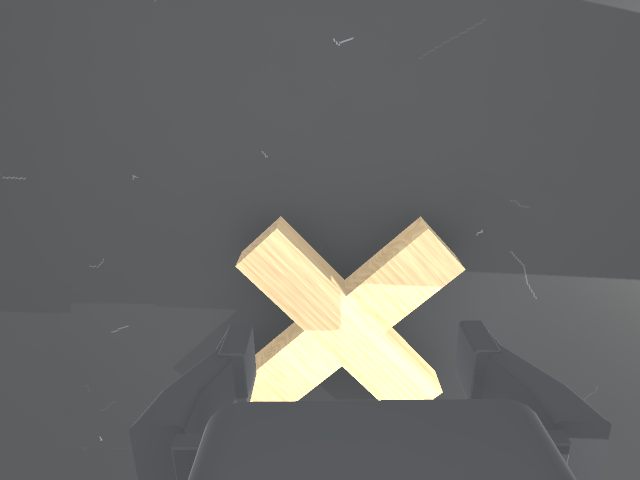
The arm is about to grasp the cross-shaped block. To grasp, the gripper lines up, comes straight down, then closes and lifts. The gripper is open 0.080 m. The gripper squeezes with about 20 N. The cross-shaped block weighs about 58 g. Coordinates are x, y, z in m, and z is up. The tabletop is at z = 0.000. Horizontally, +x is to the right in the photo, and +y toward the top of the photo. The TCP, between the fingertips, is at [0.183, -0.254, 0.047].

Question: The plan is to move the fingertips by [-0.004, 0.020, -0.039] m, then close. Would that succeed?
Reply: No.

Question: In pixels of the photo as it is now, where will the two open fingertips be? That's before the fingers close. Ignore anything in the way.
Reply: [256, 266] and [430, 263]

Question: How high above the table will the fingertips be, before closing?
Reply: 0.009 m
